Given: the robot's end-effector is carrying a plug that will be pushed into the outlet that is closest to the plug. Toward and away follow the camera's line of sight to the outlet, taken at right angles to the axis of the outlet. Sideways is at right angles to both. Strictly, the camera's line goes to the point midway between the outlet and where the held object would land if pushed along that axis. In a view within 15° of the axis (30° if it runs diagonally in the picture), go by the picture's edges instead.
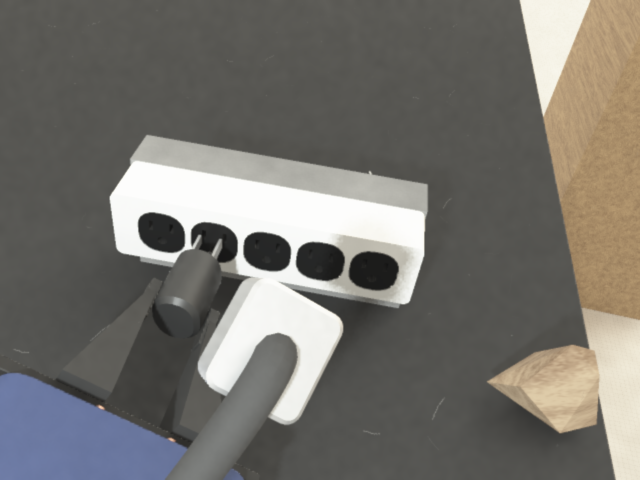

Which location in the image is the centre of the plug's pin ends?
(210, 247)
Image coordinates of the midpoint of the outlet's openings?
(214, 242)
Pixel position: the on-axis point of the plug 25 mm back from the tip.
(197, 274)
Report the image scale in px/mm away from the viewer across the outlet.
1.2
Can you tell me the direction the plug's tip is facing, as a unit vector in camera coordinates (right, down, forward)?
[0.18, -0.63, 0.76]
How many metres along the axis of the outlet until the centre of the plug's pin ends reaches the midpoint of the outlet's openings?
0.003 m
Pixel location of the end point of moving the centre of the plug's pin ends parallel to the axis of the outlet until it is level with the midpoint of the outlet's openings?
(212, 244)
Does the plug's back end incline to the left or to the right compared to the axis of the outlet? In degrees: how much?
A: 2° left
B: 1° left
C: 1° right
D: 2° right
A
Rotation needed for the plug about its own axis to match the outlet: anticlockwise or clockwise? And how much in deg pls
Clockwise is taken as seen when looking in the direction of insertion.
Clockwise, 1°
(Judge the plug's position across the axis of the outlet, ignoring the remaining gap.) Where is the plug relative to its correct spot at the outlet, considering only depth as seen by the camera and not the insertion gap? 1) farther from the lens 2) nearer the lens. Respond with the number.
1
